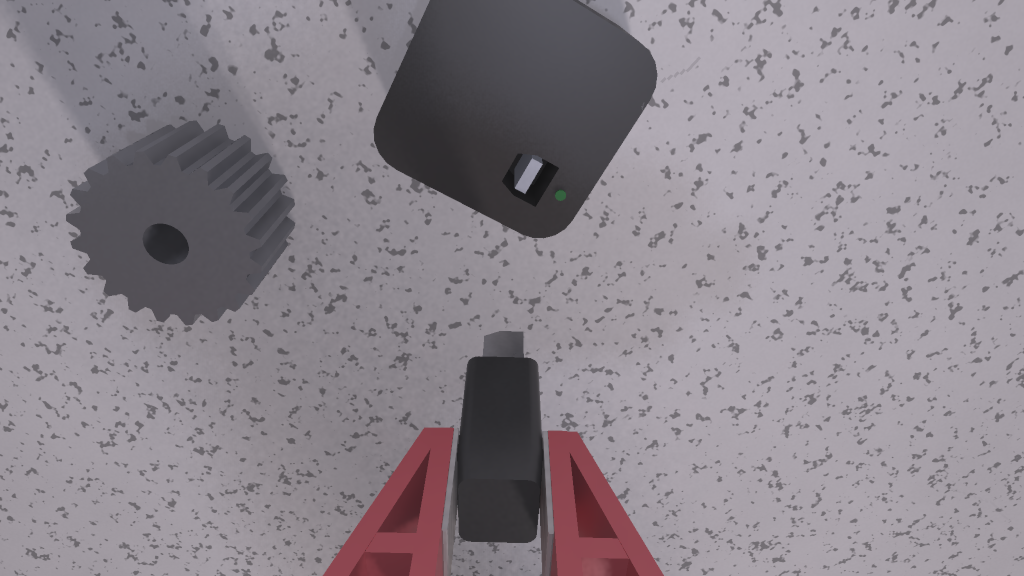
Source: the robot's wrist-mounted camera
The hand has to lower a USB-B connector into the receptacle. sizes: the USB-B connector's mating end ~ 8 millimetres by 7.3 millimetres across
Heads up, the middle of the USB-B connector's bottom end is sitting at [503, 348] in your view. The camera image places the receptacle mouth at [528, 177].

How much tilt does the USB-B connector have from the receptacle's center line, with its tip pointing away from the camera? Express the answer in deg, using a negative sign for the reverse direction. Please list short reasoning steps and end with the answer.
If it were straight, the USB-B connector would be seen about 33° from end-on
It's seen about 34° from end-on
Its rear end leans 34 - 33 = 1° farther from the camera, so its tip points closer to the camera
Answer: -1

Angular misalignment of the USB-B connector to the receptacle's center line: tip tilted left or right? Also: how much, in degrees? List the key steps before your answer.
Tip at [503, 348]
30 mm back along its center line: [499, 460]
If it were straight, that would be at [501, 459]
The difference has a component of 1.5 px left
At about 6.68 px/mm, that's 1.5 / 6.68 = 0.2 mm
Its rear end leans asin(0.2 / 30) = 0° that way
Answer: 0°

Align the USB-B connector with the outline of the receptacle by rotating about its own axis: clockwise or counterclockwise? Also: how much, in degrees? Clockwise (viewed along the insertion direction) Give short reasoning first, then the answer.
Across its tip, its midline runs from [484, 347] to [522, 348]
Matched to the receptacle, that would run from [486, 340] to [520, 355]
So it's rolled about 27° counterclockwise
Answer: clockwise, 27°

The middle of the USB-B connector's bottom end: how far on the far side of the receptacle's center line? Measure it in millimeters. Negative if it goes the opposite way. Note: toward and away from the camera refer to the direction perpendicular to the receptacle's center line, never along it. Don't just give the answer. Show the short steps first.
Tip at [503, 348], receptacle at [528, 177]
Gap along the axis ≈ 9.0 mm
Pushed straight in, it lands at [503, 323]
Its miss has a component of 144.7 px farther from the camera
Scale that way ≈ 4.73 px/mm
Offset = 144.7 / 4.73 = 30.6 mm
Answer: 30.6

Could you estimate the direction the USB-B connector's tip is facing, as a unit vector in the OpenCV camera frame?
[0.01, -0.48, 0.88]
